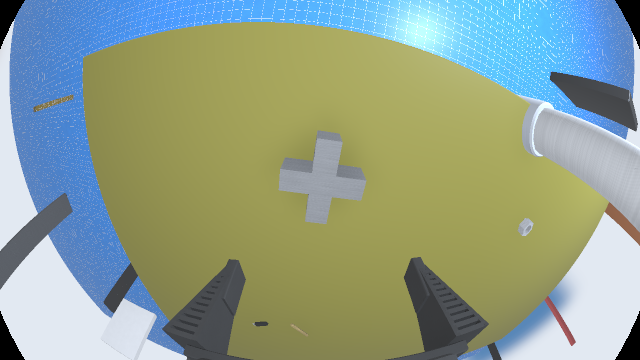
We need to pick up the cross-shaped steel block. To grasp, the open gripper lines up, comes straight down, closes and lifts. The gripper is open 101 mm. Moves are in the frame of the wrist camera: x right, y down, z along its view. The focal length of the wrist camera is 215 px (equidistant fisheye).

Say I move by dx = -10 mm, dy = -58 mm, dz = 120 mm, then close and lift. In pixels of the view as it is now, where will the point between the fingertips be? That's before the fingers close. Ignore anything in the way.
[314, 176]

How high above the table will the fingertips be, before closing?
11 mm

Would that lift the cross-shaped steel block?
No.

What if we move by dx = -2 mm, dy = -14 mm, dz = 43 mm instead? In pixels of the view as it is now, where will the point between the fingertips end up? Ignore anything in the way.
[321, 234]

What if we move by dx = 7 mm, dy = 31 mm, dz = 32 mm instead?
[333, 291]

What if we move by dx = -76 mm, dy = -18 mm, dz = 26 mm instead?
[221, 230]

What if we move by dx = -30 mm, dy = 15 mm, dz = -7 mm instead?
[274, 298]
